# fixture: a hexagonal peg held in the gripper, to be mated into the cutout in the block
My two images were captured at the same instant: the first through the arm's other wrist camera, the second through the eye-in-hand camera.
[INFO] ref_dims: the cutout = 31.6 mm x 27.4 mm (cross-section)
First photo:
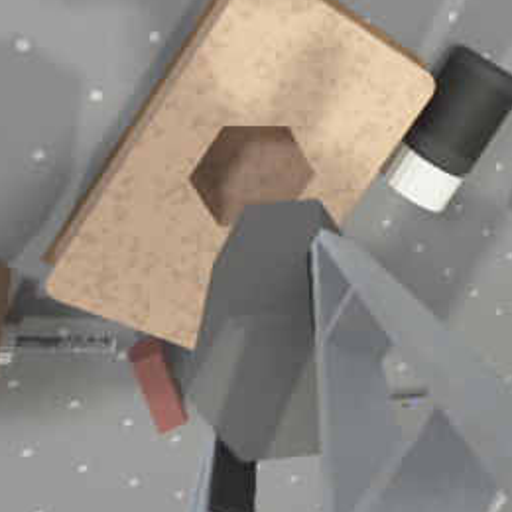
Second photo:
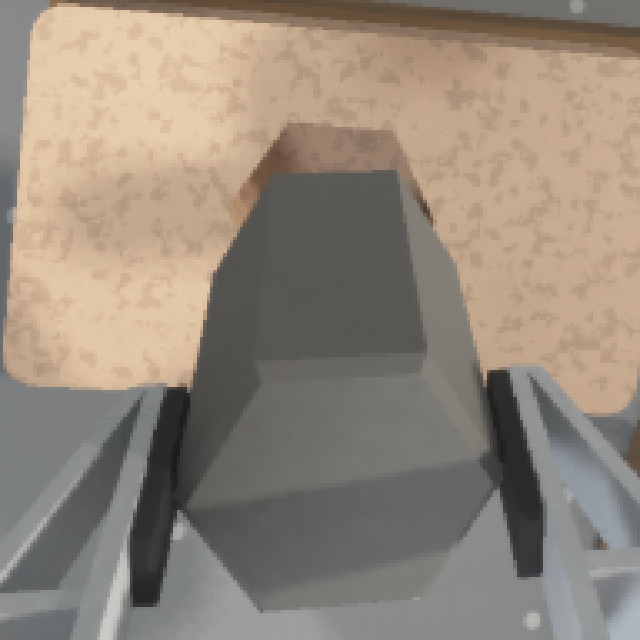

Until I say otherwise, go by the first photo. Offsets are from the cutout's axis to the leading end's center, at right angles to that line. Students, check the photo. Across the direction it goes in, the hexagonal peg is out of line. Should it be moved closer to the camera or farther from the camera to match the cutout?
Closer
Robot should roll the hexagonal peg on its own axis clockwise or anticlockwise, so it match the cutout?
clockwise
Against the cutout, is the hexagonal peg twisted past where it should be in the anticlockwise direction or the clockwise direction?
anticlockwise
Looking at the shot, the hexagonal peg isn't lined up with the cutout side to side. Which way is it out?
Right
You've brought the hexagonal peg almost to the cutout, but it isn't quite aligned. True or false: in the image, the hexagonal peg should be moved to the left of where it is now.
True
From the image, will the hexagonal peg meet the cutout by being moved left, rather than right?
Yes
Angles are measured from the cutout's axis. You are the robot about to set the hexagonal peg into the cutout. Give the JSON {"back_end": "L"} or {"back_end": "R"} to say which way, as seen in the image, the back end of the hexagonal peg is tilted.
{"back_end": "L"}
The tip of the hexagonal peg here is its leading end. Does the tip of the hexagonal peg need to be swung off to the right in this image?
No.
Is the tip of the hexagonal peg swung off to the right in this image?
Yes.
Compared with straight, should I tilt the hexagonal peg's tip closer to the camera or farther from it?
Closer to the camera.
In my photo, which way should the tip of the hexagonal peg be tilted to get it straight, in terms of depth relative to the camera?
Toward the camera
